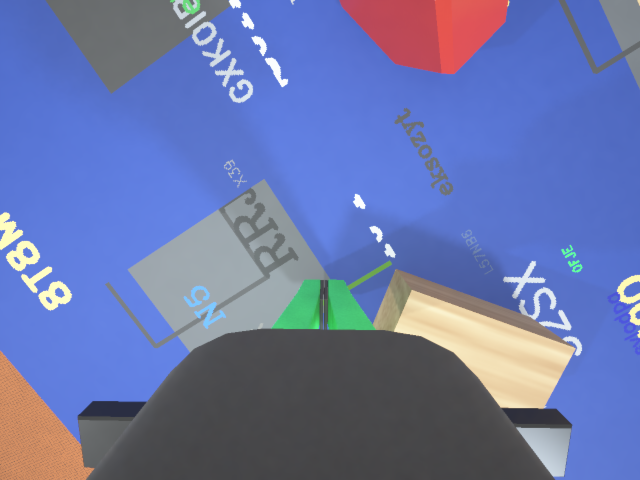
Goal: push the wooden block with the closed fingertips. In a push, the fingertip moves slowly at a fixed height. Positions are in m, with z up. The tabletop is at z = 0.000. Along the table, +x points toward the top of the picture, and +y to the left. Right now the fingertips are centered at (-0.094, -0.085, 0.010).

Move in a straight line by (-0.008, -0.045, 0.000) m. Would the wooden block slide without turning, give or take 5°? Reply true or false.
false

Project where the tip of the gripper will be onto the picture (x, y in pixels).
(419, 311)

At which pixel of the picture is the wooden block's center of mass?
(458, 346)

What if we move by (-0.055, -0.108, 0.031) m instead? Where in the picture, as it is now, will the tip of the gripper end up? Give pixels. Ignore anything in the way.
(587, 450)

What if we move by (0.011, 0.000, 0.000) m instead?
(324, 272)
